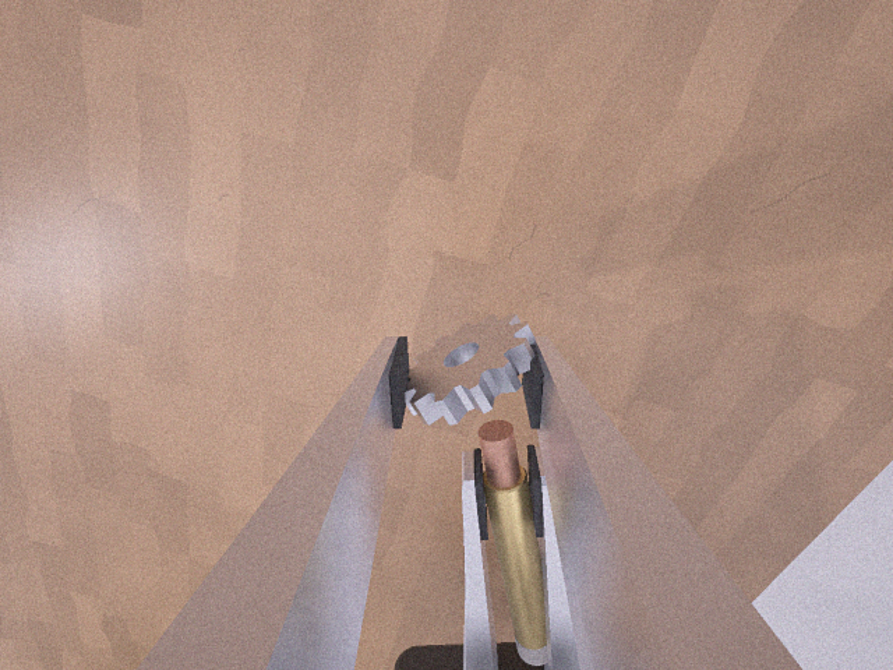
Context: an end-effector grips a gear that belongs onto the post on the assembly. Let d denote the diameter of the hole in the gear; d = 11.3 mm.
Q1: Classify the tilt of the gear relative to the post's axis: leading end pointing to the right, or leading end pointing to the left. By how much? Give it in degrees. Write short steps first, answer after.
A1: Leading end at (473, 376)
10 mm back along its center line: (457, 348)
If it were straight, that would be at (467, 345)
The difference has a component of 10.4 px to the left
At about 3.58 px/mm, that's 10.4 / 3.58 = 2.9 mm
Its back end leans asin(2.9 / 10) = 17° that way, so its leading end points to the right
So: right, 17°
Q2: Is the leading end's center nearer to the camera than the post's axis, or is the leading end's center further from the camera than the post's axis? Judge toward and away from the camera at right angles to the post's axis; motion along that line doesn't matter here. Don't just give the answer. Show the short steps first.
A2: Leading end at (473, 376), post at (495, 430)
Gap along the axis ≈ 17.1 mm
Pushed straight on, it lands at (483, 424)
Its miss has a component of 8.0 px further from the camera
Scale that way ≈ 2.02 px/mm
Offset = 8.0 / 2.02 = 4.0 mm
So: further
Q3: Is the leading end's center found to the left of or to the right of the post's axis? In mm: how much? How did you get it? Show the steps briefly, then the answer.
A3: Leading end at (473, 376), post at (495, 430)
Gap along the axis ≈ 17.1 mm
Pushed straight on, it lands at (483, 424)
Its miss has a component of 10.8 px to the left
Scale that way ≈ 3.36 px/mm
Offset = 10.8 / 3.36 = 3.2 mm
So: left, 3.2 mm
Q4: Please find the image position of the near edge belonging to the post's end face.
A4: (497, 441)
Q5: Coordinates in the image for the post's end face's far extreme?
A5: (493, 420)
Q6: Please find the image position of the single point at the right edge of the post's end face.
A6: (513, 427)
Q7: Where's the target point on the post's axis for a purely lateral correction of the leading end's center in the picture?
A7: (486, 381)
